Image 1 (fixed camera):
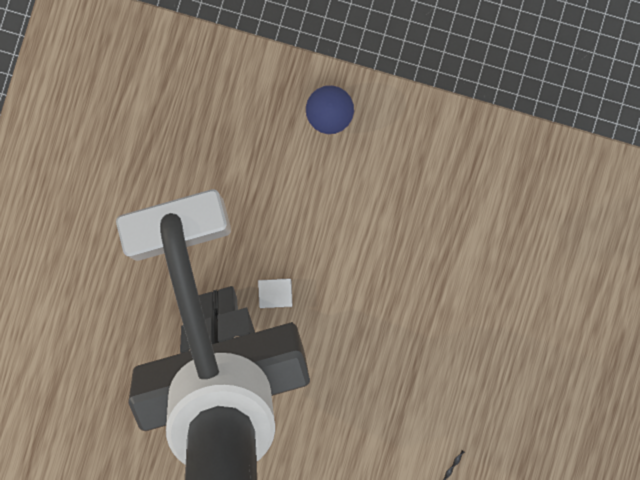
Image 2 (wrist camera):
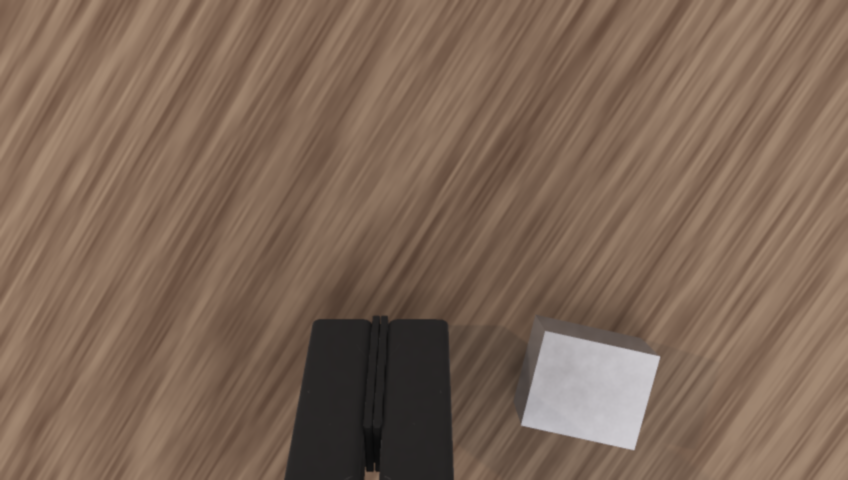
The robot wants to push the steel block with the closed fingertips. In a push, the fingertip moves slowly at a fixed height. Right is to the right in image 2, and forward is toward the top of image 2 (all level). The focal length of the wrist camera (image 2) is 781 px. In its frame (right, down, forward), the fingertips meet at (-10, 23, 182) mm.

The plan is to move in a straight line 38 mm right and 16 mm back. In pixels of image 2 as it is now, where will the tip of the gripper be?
(543, 401)

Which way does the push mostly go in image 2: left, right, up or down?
right

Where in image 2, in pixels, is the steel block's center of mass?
(583, 380)

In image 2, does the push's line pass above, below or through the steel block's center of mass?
Below it

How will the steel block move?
It slides, and turns counterclockwise by about 20° (seen from above).
